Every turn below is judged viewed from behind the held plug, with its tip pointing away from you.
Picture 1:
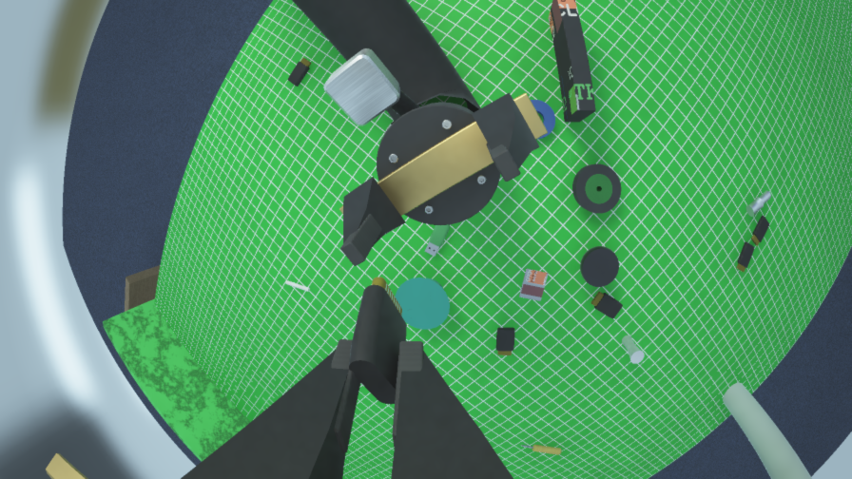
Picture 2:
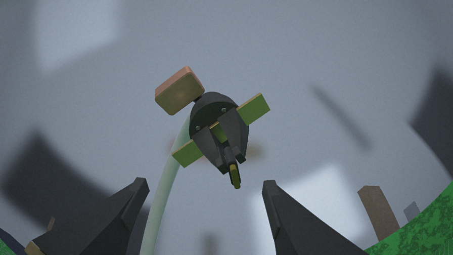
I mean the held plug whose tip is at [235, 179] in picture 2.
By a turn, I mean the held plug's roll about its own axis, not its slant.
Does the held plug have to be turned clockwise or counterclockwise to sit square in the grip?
Clockwise

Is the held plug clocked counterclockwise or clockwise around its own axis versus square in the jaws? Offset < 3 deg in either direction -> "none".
Counterclockwise
